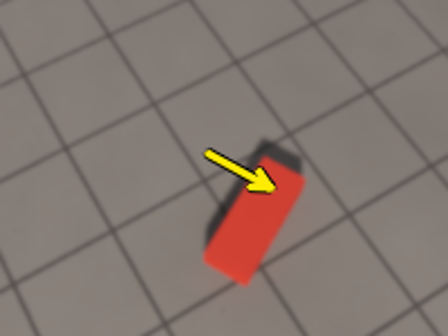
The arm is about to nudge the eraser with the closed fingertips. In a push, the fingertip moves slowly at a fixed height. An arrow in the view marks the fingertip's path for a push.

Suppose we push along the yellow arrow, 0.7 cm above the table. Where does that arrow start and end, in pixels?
From [208, 153] to [270, 187]

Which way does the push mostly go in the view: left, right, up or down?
right

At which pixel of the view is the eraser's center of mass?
[255, 220]

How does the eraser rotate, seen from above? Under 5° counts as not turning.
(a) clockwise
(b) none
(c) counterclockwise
a
